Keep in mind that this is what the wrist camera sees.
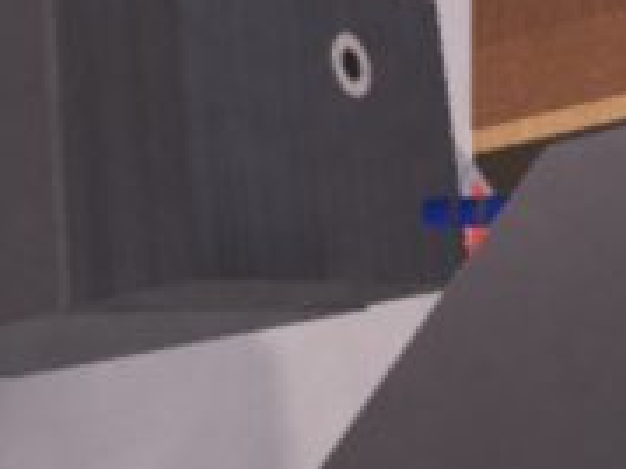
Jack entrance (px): (351, 64)
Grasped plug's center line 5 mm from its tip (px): (464, 211)
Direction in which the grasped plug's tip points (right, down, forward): [-0.88, 0.07, 0.47]
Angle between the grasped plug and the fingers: 66°

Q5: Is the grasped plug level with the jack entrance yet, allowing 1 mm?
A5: No
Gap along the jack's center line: 9 mm
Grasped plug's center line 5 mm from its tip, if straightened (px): (466, 203)
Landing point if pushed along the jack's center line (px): (361, 226)

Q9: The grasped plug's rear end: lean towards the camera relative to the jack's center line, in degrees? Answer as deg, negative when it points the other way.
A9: 8

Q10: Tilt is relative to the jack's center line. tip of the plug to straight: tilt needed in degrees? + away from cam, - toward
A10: -8°

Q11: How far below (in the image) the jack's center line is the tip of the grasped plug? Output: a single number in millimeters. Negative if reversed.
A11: 18

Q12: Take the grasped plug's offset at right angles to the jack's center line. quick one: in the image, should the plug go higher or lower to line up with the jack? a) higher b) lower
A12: a

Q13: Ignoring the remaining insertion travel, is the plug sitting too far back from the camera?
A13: No.
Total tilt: 12°
